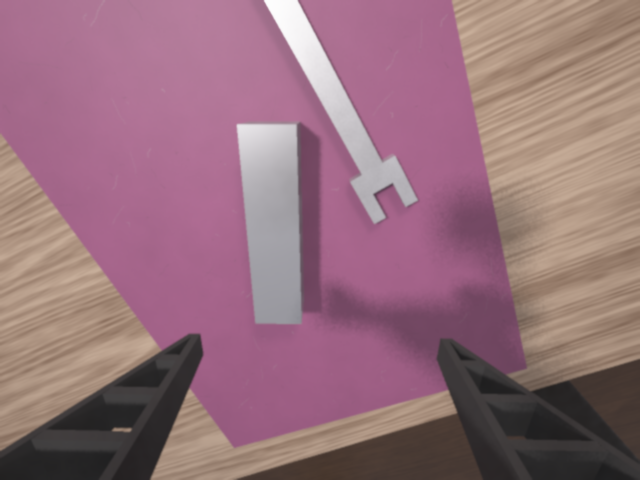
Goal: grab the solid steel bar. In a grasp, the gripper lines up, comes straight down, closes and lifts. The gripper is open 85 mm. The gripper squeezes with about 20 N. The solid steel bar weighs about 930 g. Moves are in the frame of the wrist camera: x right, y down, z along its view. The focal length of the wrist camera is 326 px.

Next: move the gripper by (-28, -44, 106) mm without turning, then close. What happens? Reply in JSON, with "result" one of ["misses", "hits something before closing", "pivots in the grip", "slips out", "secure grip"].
{"result": "secure grip"}

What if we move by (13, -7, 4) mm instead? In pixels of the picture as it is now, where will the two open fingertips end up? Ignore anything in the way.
(240, 320) and (468, 325)

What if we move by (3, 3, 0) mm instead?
(211, 352) and (447, 356)

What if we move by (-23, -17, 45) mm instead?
(189, 281) and (359, 284)

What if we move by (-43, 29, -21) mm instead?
(30, 464) and (317, 470)

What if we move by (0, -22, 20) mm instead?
(219, 277) and (421, 280)

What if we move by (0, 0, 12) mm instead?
(213, 334) and (427, 338)

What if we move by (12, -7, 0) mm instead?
(234, 324) and (471, 328)

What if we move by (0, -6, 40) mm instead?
(231, 306) and (408, 309)
